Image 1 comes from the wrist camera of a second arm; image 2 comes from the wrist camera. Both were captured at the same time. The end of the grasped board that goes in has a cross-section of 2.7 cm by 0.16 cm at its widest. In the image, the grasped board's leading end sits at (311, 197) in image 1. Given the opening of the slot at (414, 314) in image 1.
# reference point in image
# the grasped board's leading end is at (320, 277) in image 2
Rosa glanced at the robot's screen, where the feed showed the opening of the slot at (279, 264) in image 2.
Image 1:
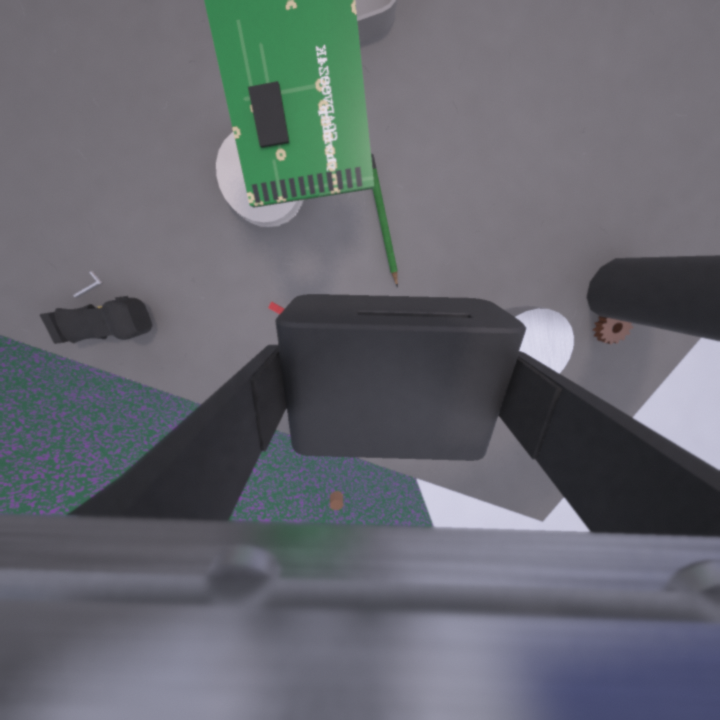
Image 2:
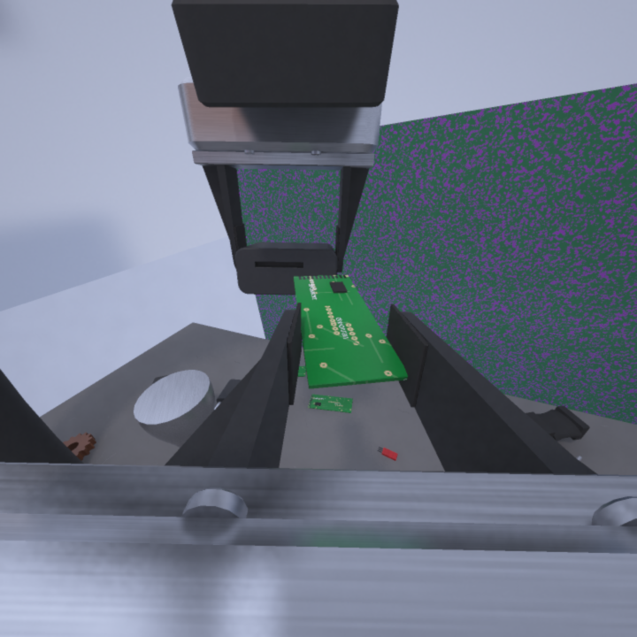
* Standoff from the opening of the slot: 25 mm
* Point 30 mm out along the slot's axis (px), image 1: (431, 170)
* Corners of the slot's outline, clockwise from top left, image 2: (254, 261), (303, 262), (303, 268), (255, 267)
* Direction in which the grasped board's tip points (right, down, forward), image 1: [0.13, 0.95, 0.28]
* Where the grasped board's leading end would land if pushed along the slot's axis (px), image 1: (317, 310)

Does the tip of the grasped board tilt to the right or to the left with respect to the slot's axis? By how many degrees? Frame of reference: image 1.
8.9° right

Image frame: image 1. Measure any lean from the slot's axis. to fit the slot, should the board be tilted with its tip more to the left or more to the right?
left
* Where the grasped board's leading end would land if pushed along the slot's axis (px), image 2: (320, 267)
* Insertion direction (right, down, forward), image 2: [0.01, -0.38, 0.93]
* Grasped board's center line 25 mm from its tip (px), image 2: (330, 301)
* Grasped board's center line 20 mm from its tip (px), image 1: (293, 82)
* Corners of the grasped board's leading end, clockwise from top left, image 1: (249, 206), (374, 186), (374, 189), (252, 208)

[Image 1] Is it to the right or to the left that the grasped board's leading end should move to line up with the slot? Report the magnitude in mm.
25 mm right

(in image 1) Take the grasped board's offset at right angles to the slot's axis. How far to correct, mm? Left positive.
-25 mm

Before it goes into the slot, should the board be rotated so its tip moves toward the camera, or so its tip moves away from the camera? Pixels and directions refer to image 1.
It should be rotated so its tip moves away from the camera.

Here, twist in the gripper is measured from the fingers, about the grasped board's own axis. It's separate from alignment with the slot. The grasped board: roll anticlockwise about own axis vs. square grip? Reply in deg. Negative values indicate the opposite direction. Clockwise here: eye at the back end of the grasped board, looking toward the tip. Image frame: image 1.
-0.8
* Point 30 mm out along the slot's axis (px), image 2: (269, 275)

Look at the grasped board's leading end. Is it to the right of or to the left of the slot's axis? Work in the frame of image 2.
Right

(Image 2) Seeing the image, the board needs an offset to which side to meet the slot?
The left
